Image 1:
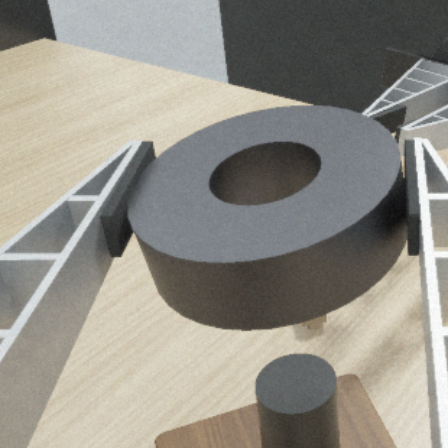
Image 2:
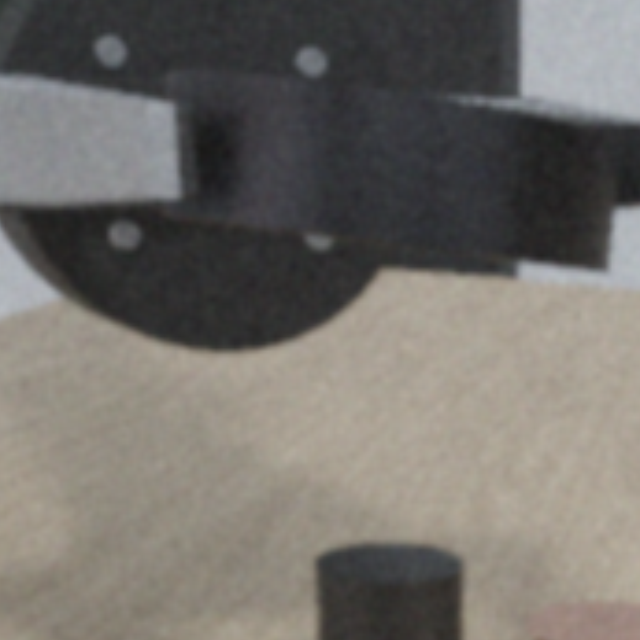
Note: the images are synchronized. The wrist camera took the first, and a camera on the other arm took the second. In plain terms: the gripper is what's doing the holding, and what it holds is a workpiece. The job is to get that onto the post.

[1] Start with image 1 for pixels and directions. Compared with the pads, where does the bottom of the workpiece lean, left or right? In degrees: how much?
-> right, 7 degrees
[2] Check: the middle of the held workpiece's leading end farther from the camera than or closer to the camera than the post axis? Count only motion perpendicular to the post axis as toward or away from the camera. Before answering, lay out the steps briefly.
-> Image 1: bottom at (281, 235), post at (295, 381)
Image 2: bottom at (391, 245), post at (390, 561)
Let g be the gap along the axis, d the offset away from image 1's camera, and s the offset to the right in image 1
s ≈ -0.3 mm
In image 1 it looks 32.5 mm out along the axis: 0.71 g + 0.7 d = 32.5
In image 2 it looks 43.0 mm out along the axis: 0.96 g - 0.24 d - 0.13 s = 43.0
Solving: g = 45.0 mm, d = 0.8 mm
Answer: farther
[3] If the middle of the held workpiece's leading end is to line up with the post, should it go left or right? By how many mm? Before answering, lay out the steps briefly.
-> Bottom at (281, 235), post at (295, 381)
Gap along the axis ≈ 44.9 mm
Pushed straight on, it lands at (294, 379)
Its miss has a component of 1.3 px left
Scale that way ≈ 3.89 px/mm
Offset = 1.3 / 3.89 = 0.3 mm
Answer: right, 0.3 mm
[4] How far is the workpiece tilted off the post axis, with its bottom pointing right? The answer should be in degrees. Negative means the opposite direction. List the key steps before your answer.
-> Bottom at (281, 235)
10 mm back along its center line: (272, 200)
If it were straight, that would be at (278, 198)
The difference has a component of 5.9 px left
At about 4.52 px/mm, that's 5.9 / 4.52 = 1.3 mm
Its top leans asin(1.3 / 10) = 7° that way, so its bottom points right
Answer: 7
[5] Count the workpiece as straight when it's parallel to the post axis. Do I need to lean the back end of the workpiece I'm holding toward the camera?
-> No.
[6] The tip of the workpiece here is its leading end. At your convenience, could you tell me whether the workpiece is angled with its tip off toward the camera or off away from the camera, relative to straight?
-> Away
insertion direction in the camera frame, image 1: [0.01, 0.89, 0.46]
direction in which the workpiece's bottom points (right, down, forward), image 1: [0.12, 0.84, 0.54]
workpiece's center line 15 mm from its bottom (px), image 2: (399, 131)
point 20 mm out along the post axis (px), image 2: (388, 425)
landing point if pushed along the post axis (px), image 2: (395, 562)
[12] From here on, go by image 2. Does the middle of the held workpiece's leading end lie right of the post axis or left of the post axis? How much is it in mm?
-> right, 0.7 mm
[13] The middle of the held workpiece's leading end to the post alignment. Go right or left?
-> left
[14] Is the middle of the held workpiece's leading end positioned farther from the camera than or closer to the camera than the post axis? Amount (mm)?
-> closer, 0.6 mm
